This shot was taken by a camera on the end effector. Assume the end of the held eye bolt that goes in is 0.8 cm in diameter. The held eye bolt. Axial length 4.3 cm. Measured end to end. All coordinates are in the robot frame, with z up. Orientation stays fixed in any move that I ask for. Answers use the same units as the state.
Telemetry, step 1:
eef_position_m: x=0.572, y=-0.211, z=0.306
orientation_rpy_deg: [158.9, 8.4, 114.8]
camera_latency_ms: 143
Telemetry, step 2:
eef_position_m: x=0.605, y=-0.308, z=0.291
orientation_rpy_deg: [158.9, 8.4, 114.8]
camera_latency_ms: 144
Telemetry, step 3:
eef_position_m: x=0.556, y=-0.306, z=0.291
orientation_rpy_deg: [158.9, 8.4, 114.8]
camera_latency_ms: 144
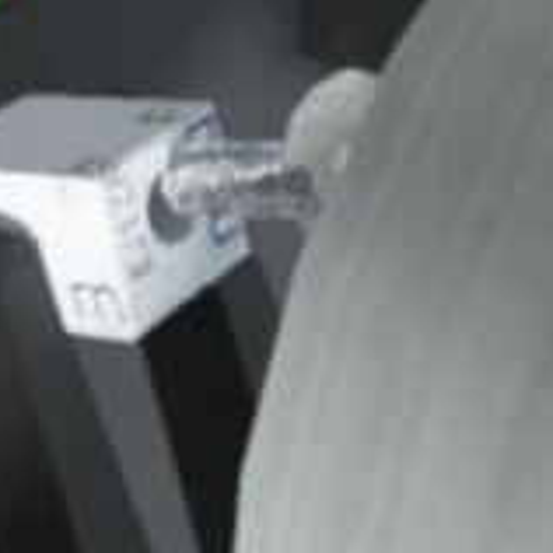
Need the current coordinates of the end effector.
x=0.556, y=-0.306, z=0.291

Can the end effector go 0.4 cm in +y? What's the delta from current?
x=0.000, y=0.004, z=0.000
